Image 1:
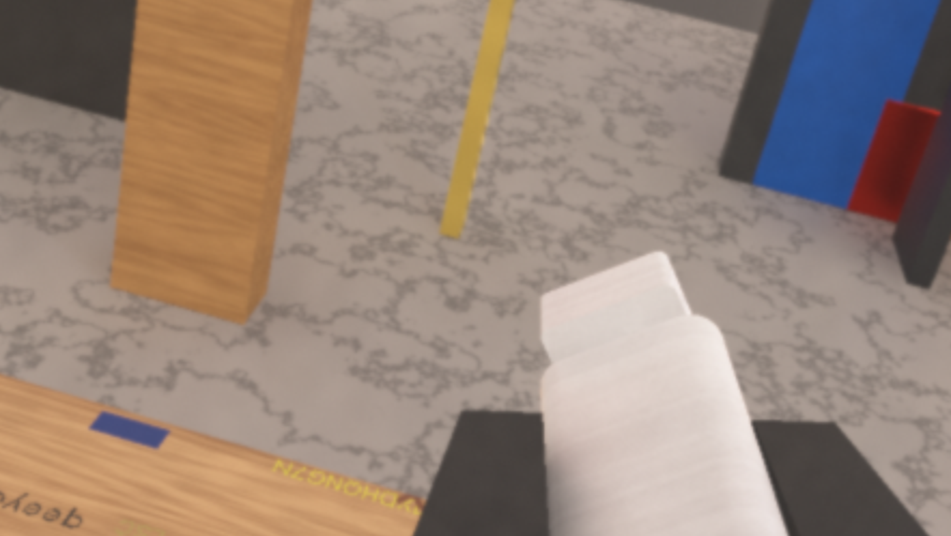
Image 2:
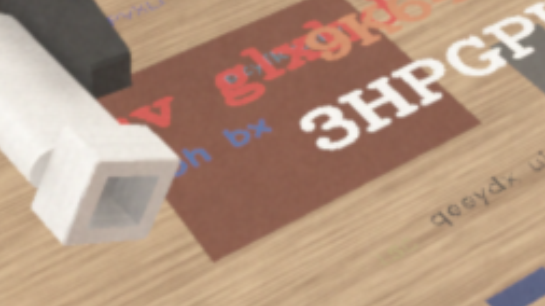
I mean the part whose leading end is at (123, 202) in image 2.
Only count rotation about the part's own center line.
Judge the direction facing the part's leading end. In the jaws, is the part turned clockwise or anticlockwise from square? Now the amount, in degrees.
clockwise, 25°
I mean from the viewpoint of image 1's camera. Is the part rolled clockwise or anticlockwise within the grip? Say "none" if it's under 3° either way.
anticlockwise
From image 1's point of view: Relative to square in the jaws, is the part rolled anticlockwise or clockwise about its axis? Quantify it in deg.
anticlockwise, 25°
